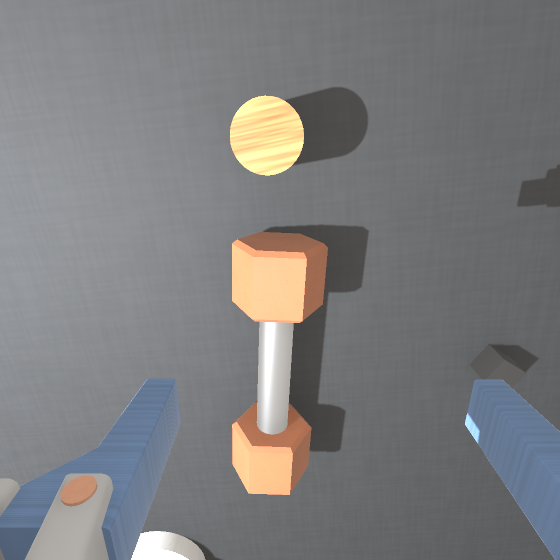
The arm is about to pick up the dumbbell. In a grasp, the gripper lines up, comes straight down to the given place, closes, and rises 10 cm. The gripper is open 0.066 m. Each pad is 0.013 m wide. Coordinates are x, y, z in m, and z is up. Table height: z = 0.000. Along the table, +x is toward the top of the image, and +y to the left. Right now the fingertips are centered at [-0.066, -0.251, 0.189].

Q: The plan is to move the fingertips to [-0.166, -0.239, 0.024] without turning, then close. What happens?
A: It's held firmly, and lifts cleanly.

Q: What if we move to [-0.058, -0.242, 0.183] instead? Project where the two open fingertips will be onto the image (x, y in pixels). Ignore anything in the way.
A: [145, 356] and [426, 357]

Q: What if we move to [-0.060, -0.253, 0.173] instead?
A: [200, 342] and [453, 343]

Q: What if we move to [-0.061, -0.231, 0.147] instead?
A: [149, 303] and [350, 303]

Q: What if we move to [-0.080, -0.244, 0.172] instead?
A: [175, 400] and [408, 401]

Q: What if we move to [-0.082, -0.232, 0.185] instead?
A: [113, 442] and [376, 442]

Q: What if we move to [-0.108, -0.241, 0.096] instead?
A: [213, 348] and [344, 348]
